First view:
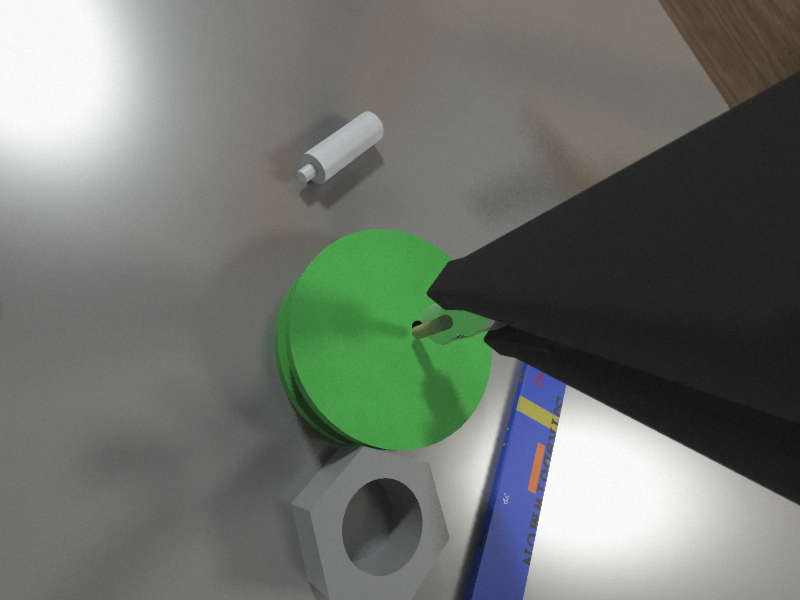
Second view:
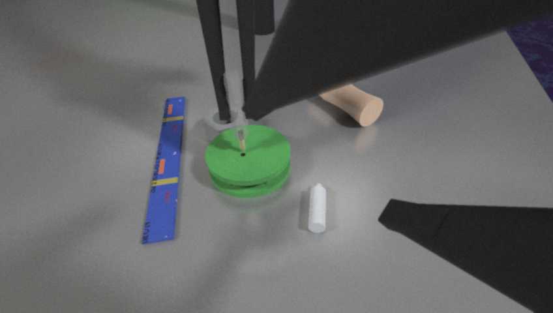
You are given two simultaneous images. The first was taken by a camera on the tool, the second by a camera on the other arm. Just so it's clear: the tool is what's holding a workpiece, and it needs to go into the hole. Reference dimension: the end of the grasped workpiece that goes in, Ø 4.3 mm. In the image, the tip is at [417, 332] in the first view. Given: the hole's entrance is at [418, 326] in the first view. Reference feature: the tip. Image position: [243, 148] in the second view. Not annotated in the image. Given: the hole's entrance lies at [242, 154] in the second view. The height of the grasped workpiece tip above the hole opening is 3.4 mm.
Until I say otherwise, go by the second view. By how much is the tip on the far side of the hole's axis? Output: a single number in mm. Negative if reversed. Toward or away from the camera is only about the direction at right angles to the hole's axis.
+3.6
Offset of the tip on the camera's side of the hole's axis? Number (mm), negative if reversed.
-3.6
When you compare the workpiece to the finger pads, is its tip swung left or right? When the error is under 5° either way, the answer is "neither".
neither
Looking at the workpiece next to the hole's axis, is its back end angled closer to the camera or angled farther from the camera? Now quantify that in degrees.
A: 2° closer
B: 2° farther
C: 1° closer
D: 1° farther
B
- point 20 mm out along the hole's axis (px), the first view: [450, 311]
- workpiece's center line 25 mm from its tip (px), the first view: [460, 316]
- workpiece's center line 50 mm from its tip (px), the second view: [234, 96]
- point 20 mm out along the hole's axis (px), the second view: [240, 136]
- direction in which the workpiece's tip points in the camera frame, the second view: [0.05, 0.76, 0.65]
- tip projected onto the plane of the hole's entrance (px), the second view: [243, 151]
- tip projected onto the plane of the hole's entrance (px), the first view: [412, 335]
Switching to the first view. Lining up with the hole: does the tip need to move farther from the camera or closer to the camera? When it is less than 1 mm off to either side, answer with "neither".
farther
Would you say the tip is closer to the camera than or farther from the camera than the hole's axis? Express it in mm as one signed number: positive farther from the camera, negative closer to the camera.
-3.3
